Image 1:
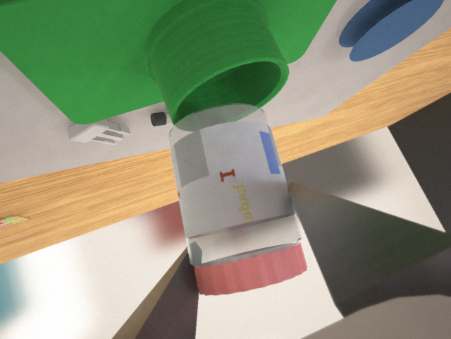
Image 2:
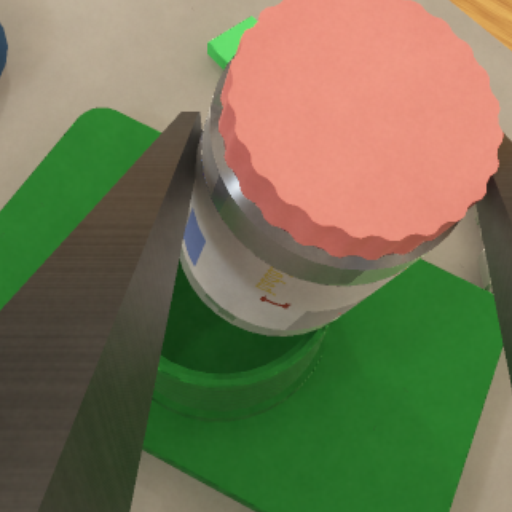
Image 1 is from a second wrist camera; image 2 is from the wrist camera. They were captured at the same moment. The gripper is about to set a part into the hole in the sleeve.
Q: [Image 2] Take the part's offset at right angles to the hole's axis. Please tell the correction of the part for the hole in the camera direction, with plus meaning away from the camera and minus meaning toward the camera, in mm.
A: -8 mm

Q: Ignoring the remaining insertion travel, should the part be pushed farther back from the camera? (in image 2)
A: No.

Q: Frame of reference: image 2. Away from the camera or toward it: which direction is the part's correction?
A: Toward the camera.

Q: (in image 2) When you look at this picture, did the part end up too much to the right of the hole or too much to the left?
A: right

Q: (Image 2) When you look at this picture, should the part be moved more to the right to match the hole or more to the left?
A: left

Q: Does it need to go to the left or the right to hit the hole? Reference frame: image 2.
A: left

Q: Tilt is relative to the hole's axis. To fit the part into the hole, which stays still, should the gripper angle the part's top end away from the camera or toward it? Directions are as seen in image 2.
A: Angle the top end 5 degrees away from the camera.

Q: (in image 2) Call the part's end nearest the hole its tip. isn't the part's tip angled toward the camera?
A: no

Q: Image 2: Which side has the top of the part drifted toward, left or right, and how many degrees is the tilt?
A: Right, 9°

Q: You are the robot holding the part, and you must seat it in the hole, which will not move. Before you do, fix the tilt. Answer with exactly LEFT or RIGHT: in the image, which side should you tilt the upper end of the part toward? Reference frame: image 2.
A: LEFT
